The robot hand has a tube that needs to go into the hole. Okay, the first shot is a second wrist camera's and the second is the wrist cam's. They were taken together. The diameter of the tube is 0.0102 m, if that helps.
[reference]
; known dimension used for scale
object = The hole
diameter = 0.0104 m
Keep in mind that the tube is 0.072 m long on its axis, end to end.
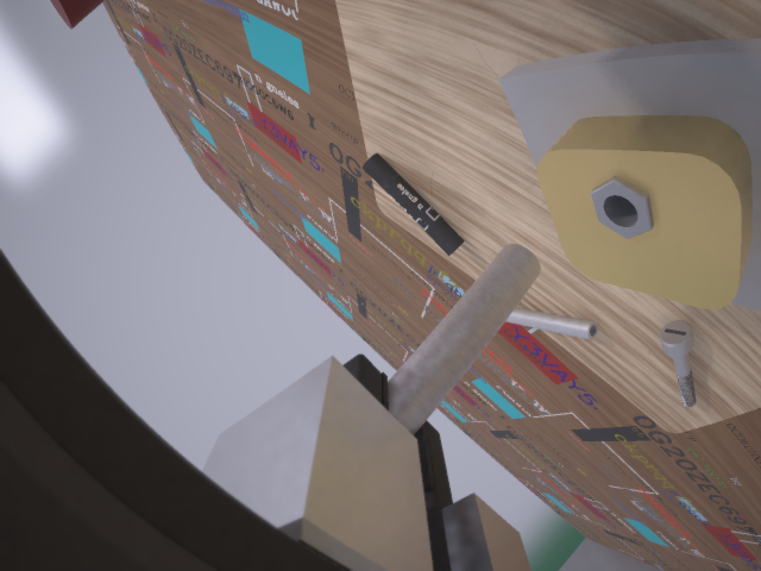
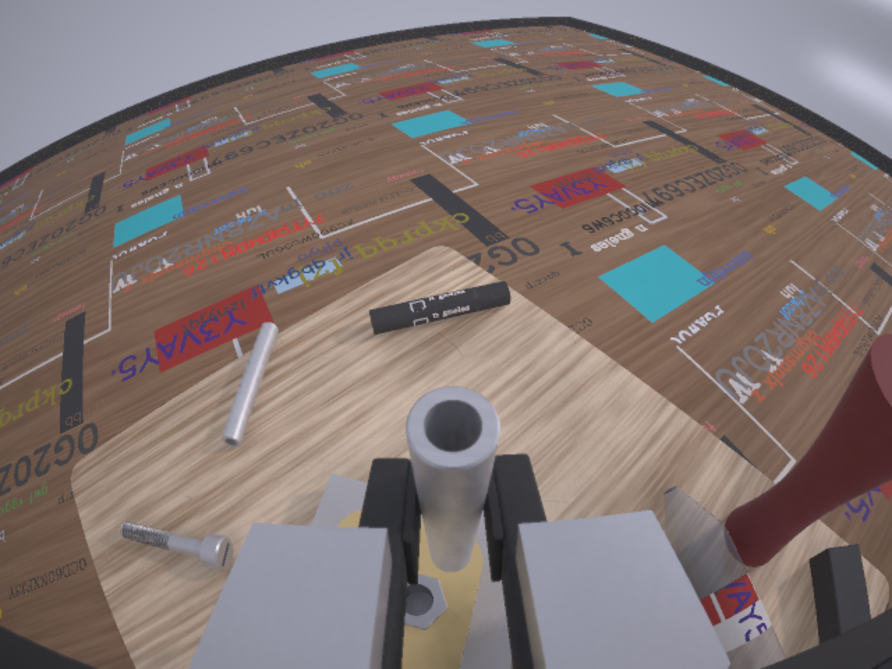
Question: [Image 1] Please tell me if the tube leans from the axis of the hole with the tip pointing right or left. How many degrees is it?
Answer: 2.4 deg left
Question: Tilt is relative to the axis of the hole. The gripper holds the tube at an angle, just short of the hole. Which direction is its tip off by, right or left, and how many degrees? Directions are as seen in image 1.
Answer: Left, 2.4 degrees
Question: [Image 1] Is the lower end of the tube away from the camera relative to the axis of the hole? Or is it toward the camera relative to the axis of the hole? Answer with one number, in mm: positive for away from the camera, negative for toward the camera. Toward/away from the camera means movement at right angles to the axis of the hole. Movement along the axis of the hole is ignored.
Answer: -1
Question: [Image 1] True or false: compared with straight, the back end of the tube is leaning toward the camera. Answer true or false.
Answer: true
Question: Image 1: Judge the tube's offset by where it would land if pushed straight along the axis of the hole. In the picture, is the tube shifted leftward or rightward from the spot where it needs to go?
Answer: It's shifted leftward.
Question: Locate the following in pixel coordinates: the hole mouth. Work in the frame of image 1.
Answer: (620, 211)
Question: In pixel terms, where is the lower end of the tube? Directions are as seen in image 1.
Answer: (521, 261)
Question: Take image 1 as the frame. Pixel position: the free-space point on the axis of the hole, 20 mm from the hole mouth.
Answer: (588, 260)
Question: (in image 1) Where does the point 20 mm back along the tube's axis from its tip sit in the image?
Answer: (470, 325)
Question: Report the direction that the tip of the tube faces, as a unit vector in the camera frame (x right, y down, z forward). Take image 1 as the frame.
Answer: [0.66, -0.67, 0.34]
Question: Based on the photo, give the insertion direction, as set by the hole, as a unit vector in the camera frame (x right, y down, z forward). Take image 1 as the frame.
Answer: [0.69, -0.68, 0.25]
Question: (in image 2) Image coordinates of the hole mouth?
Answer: (416, 599)
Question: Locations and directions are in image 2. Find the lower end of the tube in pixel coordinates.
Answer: (450, 552)
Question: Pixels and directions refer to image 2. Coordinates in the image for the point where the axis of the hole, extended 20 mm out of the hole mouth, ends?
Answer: (410, 586)
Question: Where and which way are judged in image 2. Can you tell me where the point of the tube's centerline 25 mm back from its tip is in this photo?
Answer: (451, 529)
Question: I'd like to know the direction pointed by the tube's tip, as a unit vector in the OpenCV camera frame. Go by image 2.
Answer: [0.01, 0.60, 0.80]
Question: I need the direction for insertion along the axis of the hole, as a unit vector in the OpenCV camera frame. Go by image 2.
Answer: [0.02, 0.68, 0.74]
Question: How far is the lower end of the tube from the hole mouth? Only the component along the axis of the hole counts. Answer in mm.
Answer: 33 mm
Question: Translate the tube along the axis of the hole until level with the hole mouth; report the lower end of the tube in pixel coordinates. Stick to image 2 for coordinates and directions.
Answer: (452, 581)
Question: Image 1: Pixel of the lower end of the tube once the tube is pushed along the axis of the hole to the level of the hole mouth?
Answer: (585, 180)
